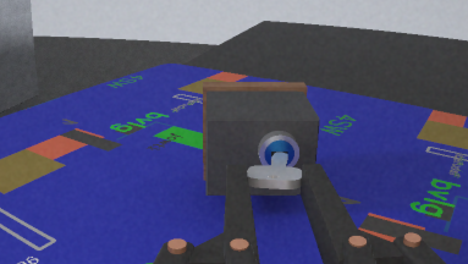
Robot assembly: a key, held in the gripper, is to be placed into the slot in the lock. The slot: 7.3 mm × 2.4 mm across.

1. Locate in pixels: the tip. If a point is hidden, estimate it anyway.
(279, 154)

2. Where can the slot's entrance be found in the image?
(279, 154)

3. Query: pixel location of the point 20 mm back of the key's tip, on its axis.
(277, 165)

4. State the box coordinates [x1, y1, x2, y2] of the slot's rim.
[270, 151, 288, 156]

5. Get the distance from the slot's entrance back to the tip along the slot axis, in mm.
0.6 mm

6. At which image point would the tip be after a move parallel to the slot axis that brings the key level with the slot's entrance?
(279, 154)

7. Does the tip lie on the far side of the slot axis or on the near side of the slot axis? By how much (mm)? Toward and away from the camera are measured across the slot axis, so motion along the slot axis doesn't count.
near side, 0.1 mm

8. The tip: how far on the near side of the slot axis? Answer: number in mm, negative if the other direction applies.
0.1

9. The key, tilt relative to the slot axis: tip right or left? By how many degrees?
right, 7°

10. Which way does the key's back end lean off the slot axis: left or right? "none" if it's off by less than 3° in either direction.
left

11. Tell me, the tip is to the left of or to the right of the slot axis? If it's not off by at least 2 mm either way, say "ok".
ok

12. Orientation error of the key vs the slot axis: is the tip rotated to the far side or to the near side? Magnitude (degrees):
far side, 14°
